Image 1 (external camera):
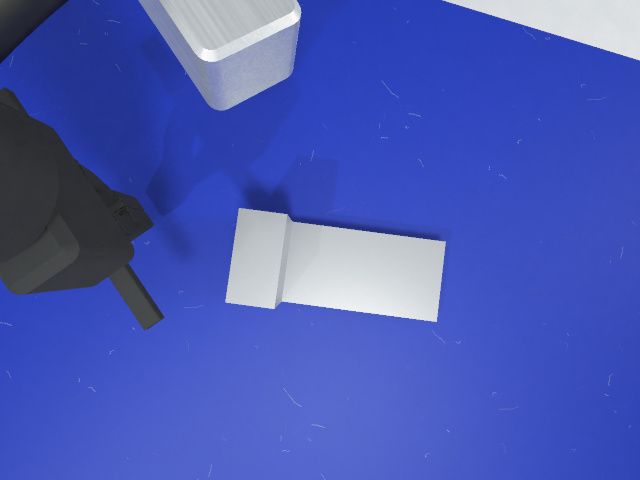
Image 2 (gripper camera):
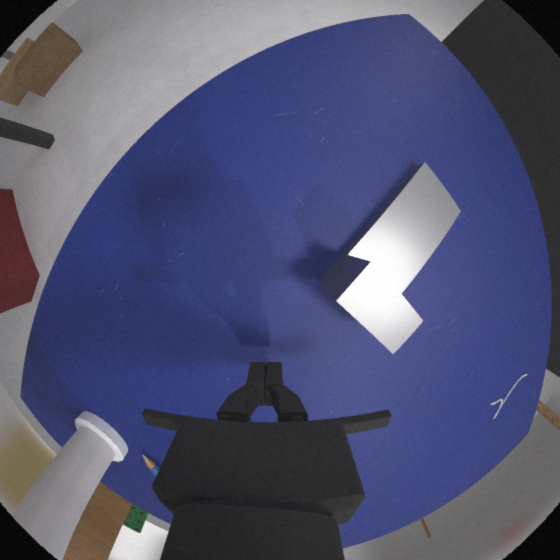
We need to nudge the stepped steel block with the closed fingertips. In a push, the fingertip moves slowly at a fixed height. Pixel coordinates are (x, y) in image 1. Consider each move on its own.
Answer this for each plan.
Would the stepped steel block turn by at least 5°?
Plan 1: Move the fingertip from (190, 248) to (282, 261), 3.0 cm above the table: No.
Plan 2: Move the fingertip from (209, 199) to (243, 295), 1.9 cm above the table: Yes.
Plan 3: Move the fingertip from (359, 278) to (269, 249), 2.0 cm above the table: No.
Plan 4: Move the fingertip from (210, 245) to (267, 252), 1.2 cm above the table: No.
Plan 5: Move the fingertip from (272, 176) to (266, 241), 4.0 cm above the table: Yes.
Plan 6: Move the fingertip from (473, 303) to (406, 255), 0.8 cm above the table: Yes.
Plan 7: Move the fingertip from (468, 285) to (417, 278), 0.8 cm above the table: No.
